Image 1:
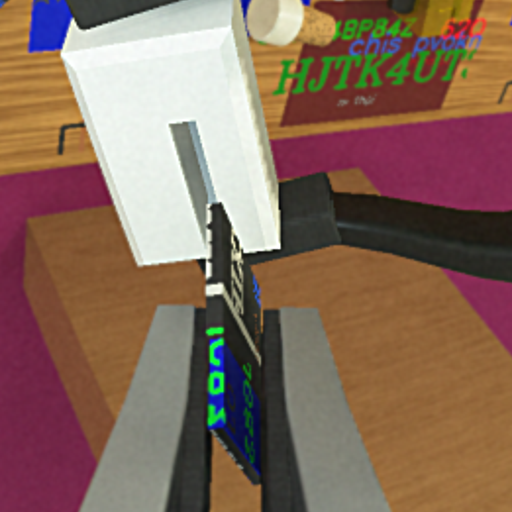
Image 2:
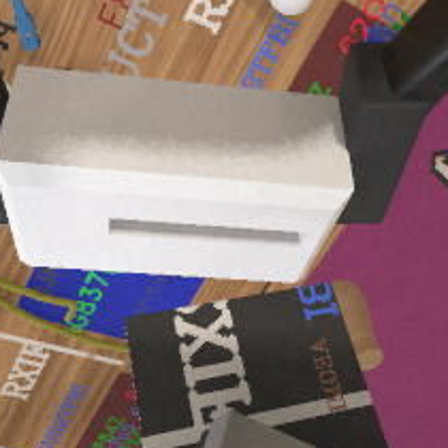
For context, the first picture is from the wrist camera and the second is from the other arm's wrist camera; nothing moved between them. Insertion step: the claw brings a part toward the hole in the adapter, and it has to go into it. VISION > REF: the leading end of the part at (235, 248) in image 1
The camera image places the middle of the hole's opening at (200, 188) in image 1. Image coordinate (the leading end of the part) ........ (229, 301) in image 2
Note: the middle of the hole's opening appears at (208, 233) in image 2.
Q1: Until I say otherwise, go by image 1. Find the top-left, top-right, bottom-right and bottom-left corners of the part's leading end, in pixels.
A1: (206, 203), (222, 201), (259, 286), (246, 288)

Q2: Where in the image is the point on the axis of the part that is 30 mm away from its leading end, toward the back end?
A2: (239, 444)

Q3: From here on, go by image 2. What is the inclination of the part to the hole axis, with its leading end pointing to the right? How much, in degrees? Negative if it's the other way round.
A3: -13

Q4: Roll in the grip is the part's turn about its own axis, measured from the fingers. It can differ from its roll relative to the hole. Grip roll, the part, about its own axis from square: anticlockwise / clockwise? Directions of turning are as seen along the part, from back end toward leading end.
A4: Anticlockwise

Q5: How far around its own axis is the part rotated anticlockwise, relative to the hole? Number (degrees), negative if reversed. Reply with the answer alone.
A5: 3

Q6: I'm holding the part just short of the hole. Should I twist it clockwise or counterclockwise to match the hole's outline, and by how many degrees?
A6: Clockwise, 3 degrees.

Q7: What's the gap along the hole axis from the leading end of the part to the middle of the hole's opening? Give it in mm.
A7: 12.0 mm

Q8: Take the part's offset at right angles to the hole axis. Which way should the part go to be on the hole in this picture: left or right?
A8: left

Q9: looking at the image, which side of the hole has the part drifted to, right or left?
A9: right

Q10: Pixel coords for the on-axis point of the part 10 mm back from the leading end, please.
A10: (251, 389)

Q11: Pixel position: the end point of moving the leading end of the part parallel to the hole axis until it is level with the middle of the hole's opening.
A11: (228, 213)

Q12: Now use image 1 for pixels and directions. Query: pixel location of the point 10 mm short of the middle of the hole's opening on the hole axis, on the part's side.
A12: (197, 233)

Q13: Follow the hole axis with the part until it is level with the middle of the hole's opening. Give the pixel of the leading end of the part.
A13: (236, 193)

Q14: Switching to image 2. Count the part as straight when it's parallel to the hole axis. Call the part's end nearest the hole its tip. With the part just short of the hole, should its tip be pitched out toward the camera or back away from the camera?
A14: Back away from the camera

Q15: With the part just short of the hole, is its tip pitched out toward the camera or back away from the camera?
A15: Out toward the camera

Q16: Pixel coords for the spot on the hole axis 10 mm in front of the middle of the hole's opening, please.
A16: (207, 303)

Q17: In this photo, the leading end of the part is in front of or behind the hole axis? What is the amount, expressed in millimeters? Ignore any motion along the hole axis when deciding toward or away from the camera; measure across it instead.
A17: In front, 5.0 mm

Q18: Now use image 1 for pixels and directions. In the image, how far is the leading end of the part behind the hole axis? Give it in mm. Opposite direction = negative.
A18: 0.6
